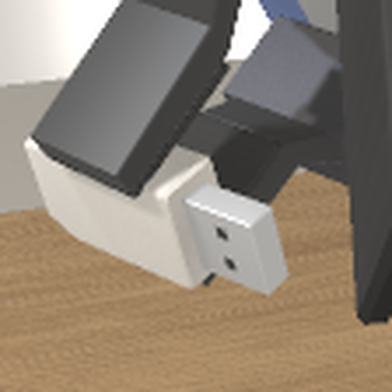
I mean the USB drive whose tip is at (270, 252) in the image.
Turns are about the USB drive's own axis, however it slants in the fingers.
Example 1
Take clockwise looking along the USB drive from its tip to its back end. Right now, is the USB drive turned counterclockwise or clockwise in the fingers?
clockwise
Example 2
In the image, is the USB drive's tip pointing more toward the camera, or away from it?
toward
